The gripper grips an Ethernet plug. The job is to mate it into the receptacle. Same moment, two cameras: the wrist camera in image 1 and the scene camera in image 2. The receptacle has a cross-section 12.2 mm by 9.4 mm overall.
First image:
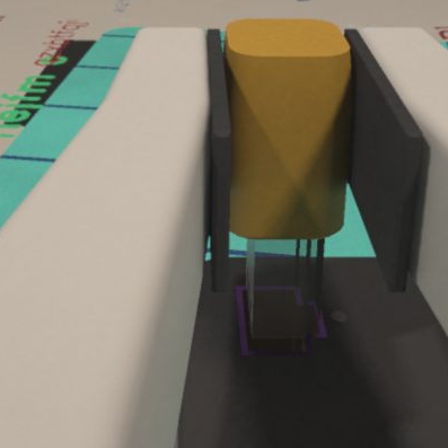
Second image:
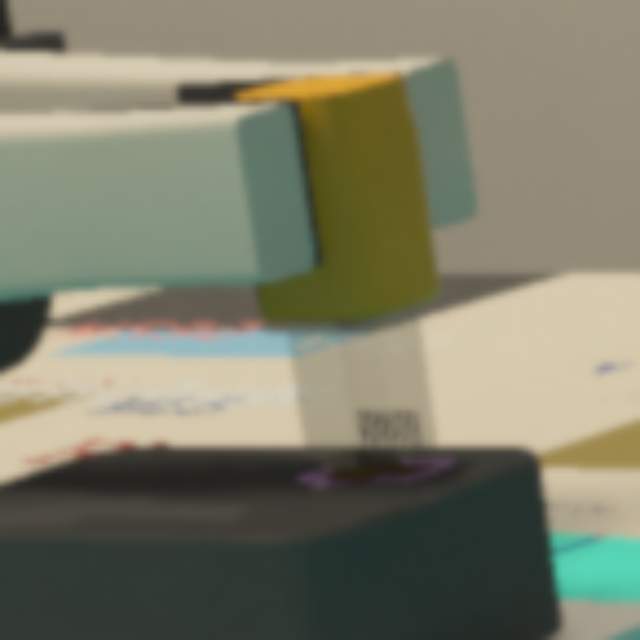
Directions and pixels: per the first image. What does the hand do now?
It's lined up and straight, so push it straight in.
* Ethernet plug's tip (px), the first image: [274, 309]
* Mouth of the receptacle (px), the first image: [272, 319]
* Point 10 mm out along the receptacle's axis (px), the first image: [275, 253]
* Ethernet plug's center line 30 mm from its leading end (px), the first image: [283, 94]
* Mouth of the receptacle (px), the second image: [377, 471]
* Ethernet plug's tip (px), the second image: [372, 456]
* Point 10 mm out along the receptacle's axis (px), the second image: [362, 372]
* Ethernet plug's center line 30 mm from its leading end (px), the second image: [329, 158]
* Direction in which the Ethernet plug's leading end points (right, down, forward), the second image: [0.11, 0.97, 0.24]
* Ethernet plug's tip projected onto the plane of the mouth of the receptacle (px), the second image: [374, 471]
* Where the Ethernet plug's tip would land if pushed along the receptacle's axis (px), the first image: [273, 319]
